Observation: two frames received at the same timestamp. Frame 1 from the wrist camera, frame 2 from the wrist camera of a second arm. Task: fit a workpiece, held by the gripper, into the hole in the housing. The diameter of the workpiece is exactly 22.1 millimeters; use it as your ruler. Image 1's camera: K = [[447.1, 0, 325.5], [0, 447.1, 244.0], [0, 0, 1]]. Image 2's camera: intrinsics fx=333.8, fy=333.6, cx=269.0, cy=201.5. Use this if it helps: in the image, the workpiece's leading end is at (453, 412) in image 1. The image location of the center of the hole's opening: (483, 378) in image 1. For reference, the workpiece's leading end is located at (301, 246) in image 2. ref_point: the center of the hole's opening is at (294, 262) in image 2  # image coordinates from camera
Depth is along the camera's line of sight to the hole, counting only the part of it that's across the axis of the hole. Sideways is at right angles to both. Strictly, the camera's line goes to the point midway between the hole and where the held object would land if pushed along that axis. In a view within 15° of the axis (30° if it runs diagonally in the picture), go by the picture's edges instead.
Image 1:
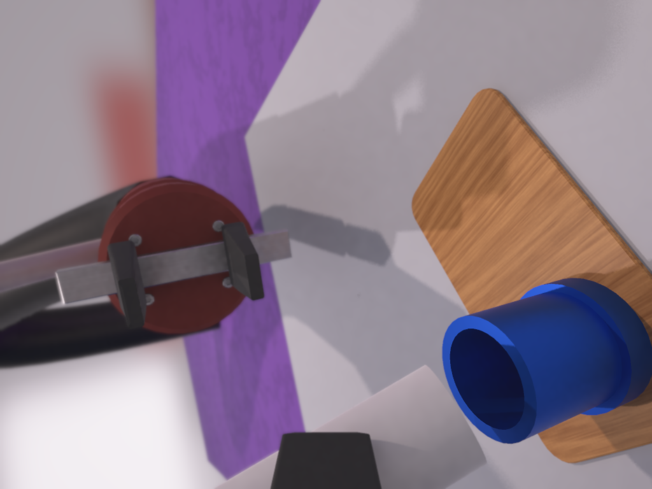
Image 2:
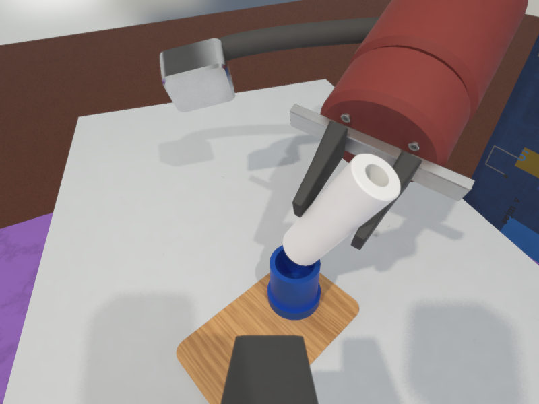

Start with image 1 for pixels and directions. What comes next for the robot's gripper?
Tilt the workpiece's rear end 9° toward the top of the picture and 26° to the near side, pivoting on its tip. Shift the workpiece 4.3 mm toward the top of the picture. Then slide it straight in.
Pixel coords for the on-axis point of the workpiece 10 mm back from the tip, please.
(412, 436)
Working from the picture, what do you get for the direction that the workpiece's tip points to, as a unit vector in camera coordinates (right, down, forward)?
[0.87, -0.49, 0.06]
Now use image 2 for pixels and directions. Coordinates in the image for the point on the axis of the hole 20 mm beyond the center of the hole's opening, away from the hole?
(295, 237)
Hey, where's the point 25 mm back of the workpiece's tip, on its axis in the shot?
(324, 224)
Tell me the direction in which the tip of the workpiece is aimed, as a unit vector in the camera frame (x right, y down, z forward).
[-0.36, 0.51, 0.78]
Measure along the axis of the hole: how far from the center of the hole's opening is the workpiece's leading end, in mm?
10.7 mm
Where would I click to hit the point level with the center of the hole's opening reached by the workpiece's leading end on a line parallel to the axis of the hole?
(300, 258)
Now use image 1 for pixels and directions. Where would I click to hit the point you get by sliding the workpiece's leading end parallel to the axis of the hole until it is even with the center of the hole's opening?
(491, 397)
